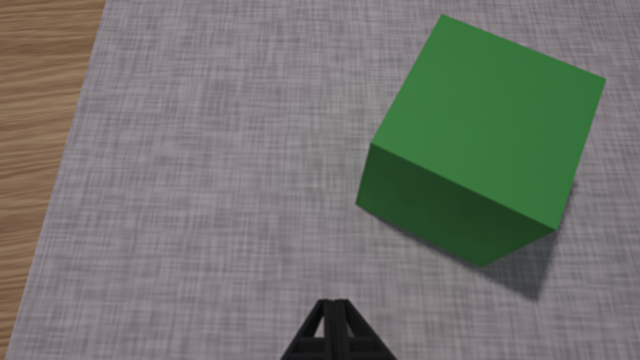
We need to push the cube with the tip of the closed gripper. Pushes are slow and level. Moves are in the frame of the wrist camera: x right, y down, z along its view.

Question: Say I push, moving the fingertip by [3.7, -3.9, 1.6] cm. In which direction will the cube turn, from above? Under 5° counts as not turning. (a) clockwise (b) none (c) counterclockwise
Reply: b

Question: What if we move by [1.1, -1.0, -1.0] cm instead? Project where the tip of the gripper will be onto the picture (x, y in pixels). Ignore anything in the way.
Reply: [371, 284]
